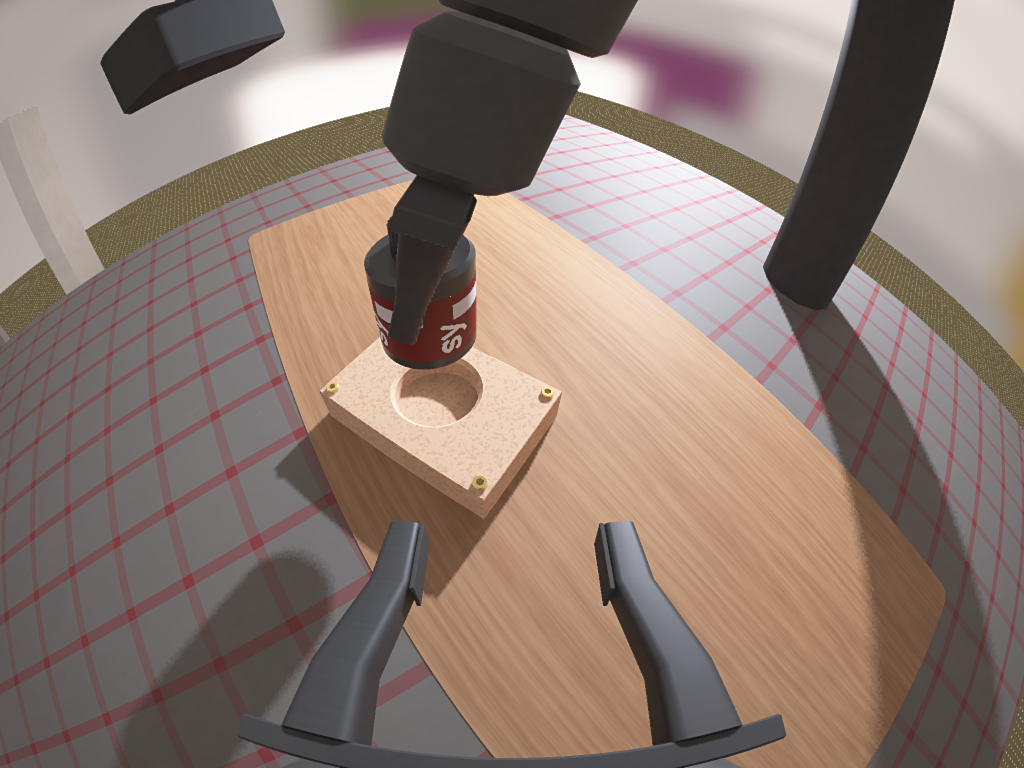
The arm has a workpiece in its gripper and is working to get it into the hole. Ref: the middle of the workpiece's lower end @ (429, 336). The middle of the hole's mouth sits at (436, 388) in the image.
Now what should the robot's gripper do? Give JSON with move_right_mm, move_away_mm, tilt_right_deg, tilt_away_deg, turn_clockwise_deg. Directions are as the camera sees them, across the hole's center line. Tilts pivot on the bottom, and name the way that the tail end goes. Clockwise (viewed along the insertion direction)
{"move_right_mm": 0.0, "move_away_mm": 0.2, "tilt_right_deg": 0, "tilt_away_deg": 0, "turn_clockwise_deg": 0}
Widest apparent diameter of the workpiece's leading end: 85 px
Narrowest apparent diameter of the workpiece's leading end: 59 px
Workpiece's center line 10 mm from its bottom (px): (426, 319)
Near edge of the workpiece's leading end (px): (433, 368)
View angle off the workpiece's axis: 46°
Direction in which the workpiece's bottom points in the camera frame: [-0.05, 0.63, 0.77]
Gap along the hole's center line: 35.0 mm
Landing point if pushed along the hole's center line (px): (436, 388)
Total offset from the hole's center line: 0.2 mm
